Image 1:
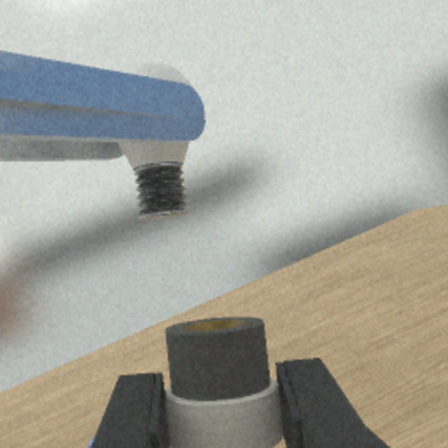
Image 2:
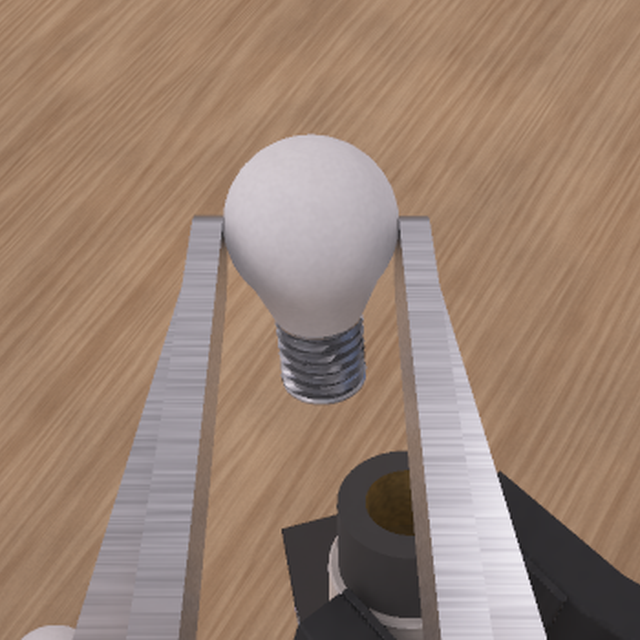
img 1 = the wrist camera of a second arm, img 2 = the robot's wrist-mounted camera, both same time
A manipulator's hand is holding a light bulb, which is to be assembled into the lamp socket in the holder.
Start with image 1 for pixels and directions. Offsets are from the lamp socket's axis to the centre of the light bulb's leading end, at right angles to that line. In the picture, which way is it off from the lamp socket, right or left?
left
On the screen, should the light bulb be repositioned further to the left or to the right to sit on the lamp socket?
It should be repositioned further to the right.
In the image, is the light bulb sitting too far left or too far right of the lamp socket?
Left
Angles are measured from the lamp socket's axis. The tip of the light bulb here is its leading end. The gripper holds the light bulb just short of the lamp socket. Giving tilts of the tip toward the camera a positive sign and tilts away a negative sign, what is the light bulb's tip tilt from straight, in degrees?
+3°
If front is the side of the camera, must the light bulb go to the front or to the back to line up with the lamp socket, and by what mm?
To the front, 8 mm.
